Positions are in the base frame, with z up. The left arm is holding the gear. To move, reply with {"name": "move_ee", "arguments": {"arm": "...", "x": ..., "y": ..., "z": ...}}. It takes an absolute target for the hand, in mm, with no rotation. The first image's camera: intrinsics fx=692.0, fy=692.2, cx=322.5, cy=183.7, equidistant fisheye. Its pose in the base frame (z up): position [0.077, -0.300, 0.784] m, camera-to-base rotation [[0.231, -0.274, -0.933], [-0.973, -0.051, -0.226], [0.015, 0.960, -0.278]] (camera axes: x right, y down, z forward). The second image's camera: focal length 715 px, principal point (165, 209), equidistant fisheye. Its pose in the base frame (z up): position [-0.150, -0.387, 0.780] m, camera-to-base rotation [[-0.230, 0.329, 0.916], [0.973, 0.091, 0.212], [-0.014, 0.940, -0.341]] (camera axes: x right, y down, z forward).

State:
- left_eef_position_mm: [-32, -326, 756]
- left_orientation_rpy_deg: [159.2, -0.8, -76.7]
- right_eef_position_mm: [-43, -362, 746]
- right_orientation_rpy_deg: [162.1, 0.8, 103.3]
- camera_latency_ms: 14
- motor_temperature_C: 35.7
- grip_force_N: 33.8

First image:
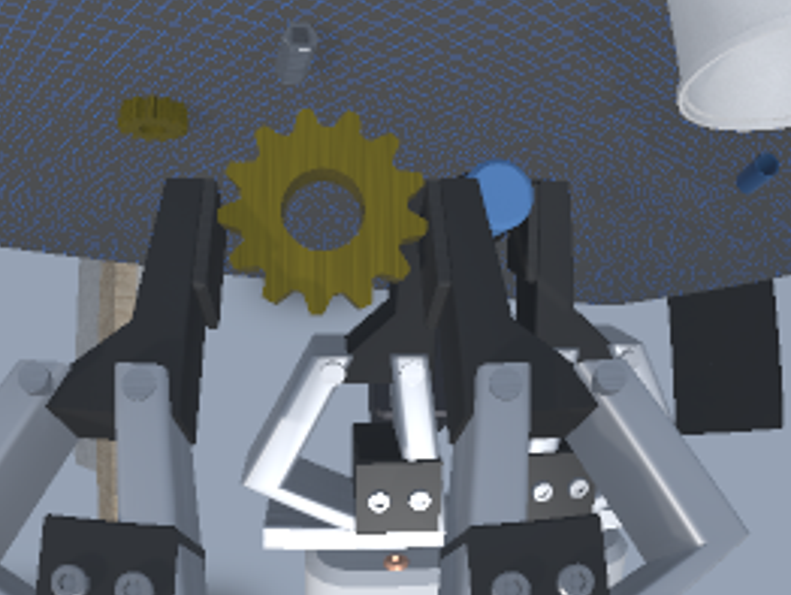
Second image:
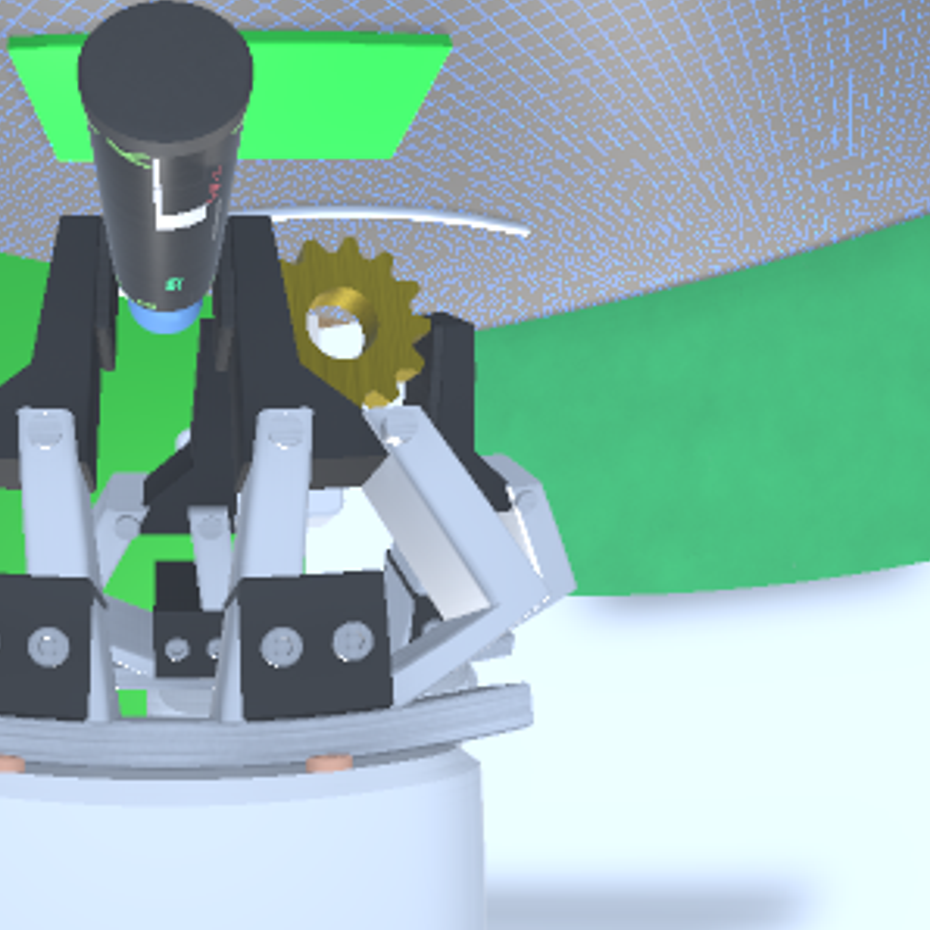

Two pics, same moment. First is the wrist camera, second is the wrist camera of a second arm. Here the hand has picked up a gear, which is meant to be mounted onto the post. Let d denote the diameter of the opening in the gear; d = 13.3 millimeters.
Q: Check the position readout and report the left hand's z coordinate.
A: 756 mm

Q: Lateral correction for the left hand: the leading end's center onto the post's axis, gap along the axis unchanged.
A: {"name": "move_ee", "arguments": {"arm": "left", "x": -24, "y": -357, "z": 752}}

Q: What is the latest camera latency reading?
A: 14 ms
